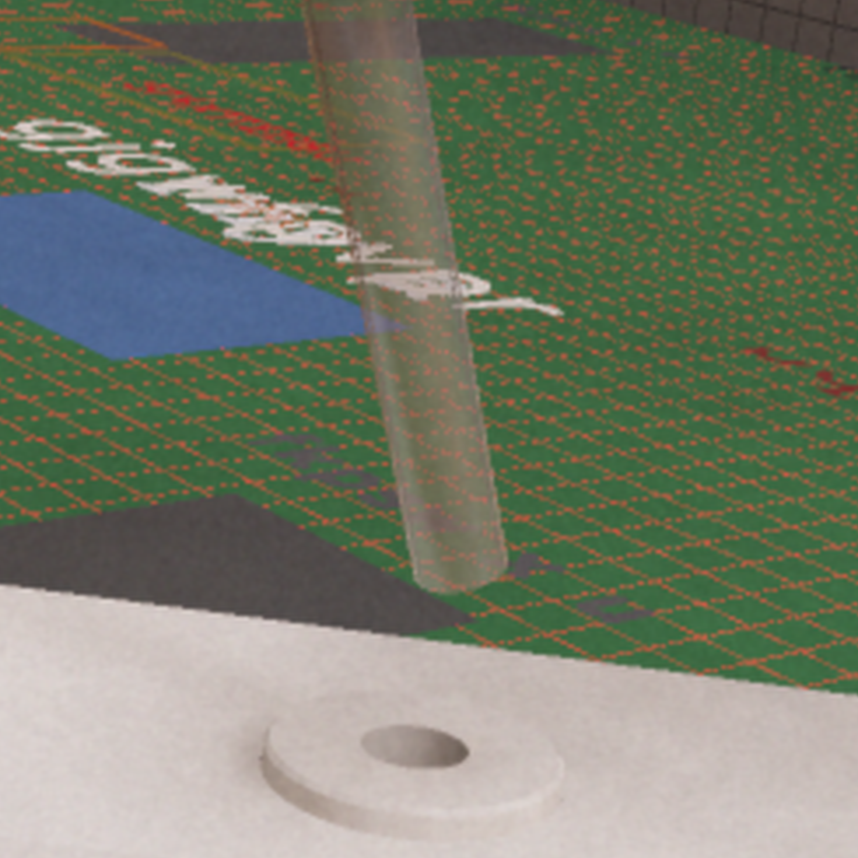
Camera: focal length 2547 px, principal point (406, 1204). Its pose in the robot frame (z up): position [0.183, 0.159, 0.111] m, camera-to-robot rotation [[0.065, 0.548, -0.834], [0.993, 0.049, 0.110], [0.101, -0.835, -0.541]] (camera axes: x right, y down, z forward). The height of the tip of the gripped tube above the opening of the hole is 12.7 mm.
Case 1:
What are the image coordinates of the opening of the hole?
(415, 746)

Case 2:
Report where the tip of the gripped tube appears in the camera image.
(461, 569)

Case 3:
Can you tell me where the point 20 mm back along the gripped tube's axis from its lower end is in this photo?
(403, 258)

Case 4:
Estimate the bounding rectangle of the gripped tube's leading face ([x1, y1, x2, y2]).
[415, 545, 507, 593]

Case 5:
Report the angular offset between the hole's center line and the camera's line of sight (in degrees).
67

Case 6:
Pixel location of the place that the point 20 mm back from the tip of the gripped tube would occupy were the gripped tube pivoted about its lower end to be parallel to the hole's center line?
(499, 238)

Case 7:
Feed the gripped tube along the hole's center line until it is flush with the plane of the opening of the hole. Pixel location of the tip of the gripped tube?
(439, 757)

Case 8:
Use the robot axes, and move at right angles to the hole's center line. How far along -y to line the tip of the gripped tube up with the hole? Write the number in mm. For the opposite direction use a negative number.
1.5

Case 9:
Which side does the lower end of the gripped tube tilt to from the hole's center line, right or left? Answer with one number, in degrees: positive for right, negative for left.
16

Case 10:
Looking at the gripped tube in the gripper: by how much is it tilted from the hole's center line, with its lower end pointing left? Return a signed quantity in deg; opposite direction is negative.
-16

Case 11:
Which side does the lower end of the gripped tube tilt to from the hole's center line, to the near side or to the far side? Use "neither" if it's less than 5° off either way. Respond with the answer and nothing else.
Far side

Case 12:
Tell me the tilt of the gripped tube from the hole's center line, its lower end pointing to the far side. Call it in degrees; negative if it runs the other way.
10

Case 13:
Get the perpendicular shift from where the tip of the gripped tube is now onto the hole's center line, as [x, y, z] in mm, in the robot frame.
[-1.4, -1.5, 0.0]

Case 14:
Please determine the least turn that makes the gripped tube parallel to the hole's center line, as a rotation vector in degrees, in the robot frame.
[-17, -8, 0]

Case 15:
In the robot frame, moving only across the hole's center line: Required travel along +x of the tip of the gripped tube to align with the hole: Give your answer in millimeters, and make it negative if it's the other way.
-1.4

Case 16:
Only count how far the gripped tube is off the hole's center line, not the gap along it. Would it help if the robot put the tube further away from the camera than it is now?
Yes

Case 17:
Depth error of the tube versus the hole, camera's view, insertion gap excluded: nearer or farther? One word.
nearer

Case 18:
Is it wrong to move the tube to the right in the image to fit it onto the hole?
Yes
